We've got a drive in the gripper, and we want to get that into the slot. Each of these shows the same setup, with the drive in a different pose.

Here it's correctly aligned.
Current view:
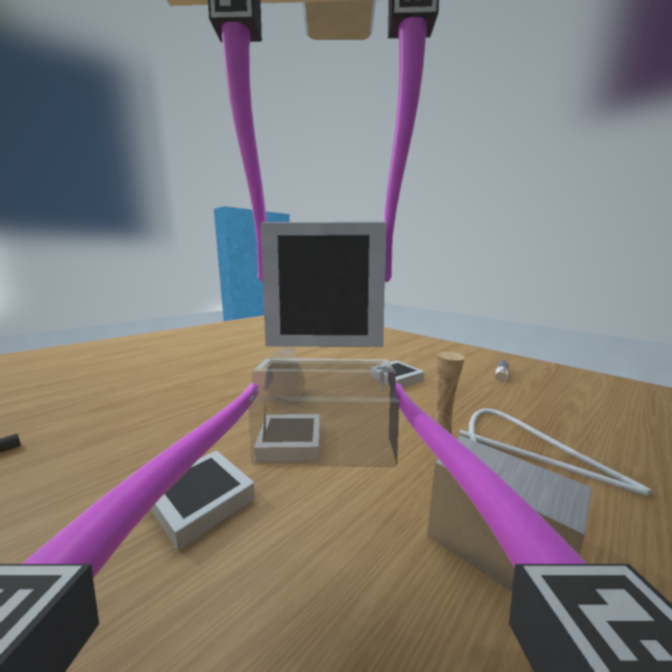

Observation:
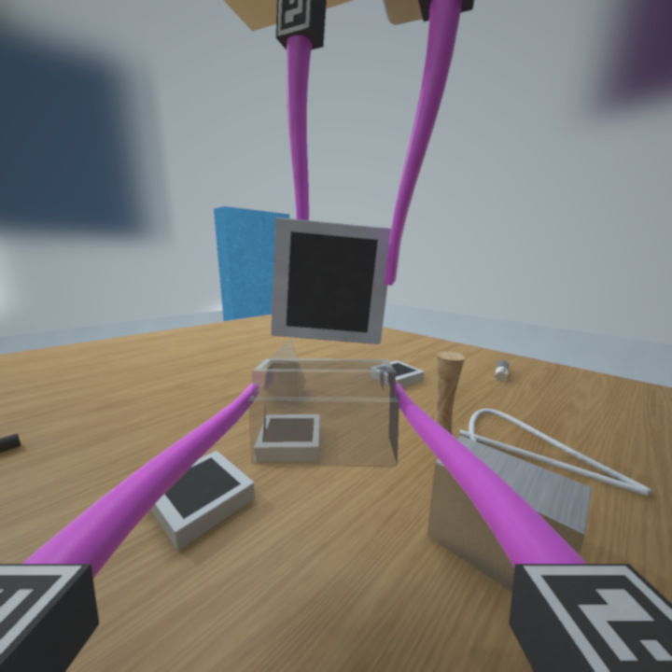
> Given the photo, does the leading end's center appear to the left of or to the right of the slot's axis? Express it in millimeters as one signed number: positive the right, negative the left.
1

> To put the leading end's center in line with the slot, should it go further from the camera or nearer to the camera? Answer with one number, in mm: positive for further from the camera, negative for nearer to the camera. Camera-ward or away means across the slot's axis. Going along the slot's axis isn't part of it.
-10

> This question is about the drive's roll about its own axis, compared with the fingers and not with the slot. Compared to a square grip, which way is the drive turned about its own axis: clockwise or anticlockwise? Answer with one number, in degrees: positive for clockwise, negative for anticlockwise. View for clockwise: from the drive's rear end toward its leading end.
-27

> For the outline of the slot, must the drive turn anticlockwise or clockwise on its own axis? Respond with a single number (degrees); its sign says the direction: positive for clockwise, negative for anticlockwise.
3

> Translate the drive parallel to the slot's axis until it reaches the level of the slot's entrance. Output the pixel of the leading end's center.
[326, 359]

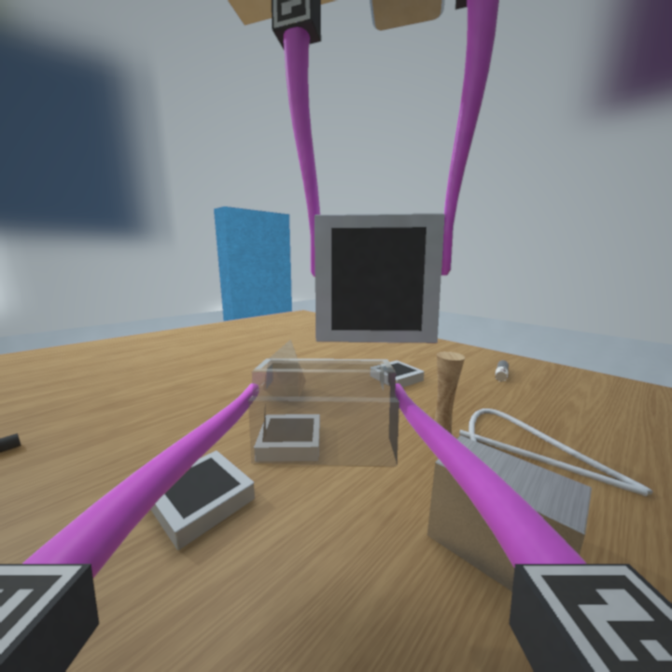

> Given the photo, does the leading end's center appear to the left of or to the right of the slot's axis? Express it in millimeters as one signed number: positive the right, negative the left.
22

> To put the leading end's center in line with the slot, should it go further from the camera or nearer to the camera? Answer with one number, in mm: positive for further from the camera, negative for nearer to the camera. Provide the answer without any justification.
2

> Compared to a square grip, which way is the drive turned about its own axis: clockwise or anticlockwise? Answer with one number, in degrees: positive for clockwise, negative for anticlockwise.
-12

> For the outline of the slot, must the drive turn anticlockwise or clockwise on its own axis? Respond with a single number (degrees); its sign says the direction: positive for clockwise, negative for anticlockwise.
-2

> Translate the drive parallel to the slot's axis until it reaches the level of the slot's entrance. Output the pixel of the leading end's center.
[374, 366]

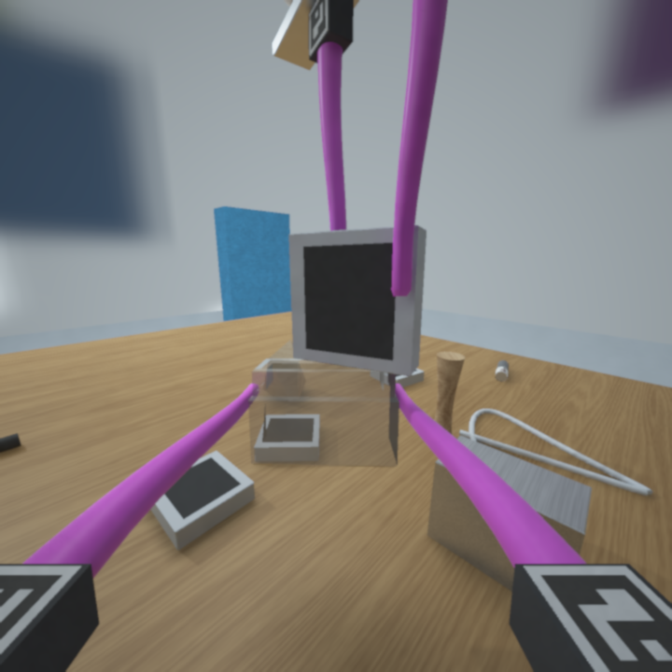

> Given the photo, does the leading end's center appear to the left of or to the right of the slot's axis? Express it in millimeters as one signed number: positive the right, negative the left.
12

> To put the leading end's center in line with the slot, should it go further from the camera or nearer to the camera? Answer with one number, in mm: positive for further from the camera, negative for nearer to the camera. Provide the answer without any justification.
12

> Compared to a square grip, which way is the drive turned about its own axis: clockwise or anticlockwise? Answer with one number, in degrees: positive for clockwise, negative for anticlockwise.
-32

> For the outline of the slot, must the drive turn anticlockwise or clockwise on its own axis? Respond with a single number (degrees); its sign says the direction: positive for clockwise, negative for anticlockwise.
-26

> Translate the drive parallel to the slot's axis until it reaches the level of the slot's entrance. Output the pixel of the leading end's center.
[353, 371]

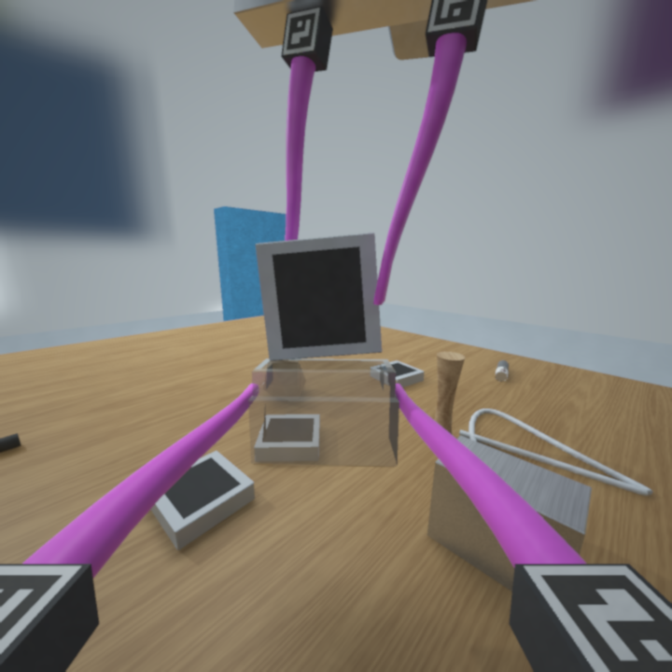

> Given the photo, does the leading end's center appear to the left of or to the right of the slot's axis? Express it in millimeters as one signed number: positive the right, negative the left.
1

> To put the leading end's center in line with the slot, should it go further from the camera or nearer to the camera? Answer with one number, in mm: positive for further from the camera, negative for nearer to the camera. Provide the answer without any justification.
-4

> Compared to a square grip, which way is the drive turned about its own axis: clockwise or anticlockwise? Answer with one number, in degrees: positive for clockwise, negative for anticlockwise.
-23

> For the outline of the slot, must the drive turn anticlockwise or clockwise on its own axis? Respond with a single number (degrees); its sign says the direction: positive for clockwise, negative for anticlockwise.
0

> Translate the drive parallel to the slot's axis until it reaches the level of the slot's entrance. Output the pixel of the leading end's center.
[326, 362]
